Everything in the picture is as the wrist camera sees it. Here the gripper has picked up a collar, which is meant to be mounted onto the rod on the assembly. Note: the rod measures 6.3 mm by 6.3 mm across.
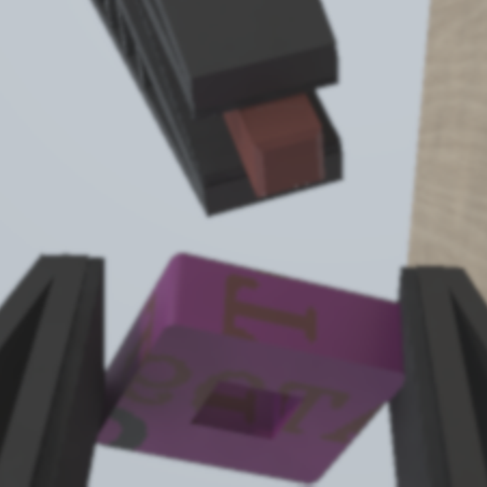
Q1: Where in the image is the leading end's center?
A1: (250, 337)

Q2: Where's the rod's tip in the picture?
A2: (291, 166)

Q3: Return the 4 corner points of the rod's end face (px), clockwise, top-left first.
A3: (262, 151), (317, 137), (319, 180), (266, 195)

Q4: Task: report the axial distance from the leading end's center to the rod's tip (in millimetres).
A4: 12.4 mm

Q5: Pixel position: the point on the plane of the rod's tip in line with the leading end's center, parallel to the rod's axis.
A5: (212, 230)

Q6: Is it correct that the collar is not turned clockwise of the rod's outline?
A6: No

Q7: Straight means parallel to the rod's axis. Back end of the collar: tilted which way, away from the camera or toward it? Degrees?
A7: Away from the camera, 6°

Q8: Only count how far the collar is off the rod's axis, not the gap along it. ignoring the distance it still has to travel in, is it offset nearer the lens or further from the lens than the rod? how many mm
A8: further from the lens, 3.2 mm

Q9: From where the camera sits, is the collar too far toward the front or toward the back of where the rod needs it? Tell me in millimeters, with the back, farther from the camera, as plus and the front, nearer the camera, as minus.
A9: +3.2 mm

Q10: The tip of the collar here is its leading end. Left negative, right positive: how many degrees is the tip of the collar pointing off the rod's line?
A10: 20°

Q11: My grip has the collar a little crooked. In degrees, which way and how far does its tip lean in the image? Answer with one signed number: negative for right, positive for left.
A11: -20°

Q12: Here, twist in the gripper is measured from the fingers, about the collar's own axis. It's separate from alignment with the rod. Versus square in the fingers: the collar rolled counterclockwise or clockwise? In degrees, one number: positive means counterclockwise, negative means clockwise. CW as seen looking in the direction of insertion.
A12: -19

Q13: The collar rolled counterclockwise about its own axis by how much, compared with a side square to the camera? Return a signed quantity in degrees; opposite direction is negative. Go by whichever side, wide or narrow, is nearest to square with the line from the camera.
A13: -19
